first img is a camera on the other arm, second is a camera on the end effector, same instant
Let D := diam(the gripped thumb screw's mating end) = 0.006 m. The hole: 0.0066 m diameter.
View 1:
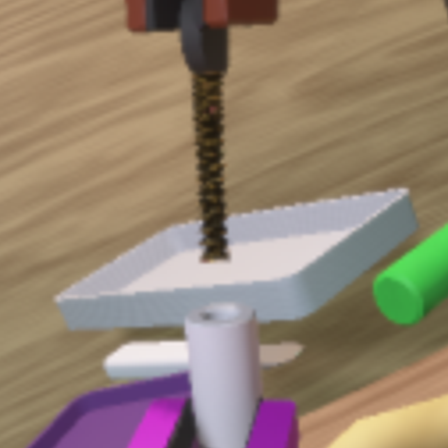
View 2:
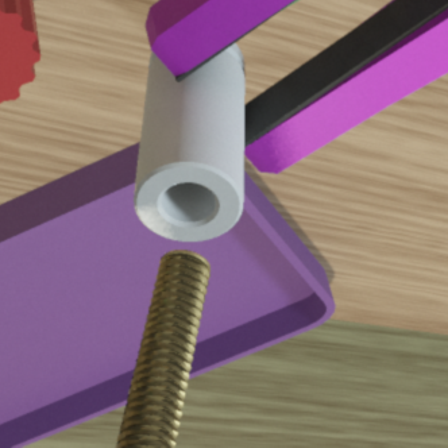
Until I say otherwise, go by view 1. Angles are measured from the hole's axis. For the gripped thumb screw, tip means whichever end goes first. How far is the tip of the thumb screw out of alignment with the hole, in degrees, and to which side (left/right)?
1.5 degrees, left
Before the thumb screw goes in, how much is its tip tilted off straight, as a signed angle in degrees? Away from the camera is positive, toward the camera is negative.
-10.5°
